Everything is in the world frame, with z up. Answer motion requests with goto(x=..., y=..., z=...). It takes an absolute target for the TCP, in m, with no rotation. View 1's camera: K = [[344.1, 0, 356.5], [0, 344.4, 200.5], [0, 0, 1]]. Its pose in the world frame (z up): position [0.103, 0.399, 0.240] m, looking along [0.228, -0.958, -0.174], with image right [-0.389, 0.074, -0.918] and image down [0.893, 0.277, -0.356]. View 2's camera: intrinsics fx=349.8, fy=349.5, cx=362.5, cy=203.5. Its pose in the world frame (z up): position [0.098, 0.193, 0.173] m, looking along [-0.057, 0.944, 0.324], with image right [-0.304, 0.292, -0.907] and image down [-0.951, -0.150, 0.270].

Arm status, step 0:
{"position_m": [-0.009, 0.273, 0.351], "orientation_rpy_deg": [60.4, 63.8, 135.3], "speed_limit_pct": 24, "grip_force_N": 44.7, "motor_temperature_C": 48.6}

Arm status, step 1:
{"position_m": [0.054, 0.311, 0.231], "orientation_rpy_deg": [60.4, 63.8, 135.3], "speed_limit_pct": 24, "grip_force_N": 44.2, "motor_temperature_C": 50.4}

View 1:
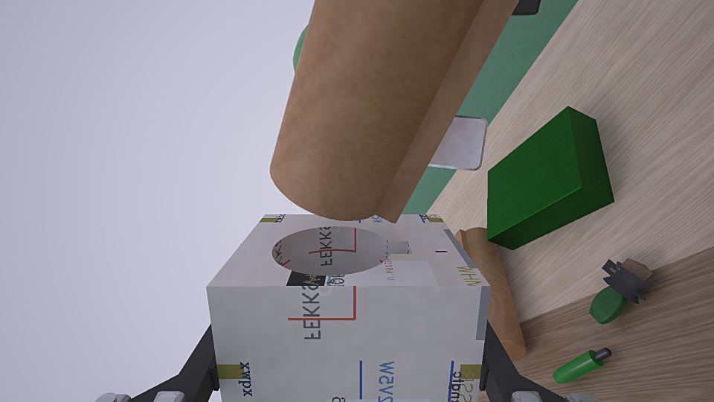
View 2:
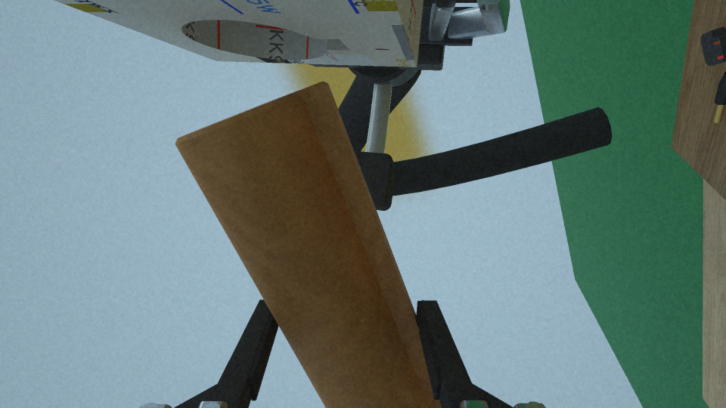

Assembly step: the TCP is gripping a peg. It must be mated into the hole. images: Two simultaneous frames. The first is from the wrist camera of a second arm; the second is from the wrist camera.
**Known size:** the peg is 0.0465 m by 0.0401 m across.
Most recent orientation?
[60.4, 63.8, 135.3]

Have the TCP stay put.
goto(x=0.054, y=0.311, z=0.231)
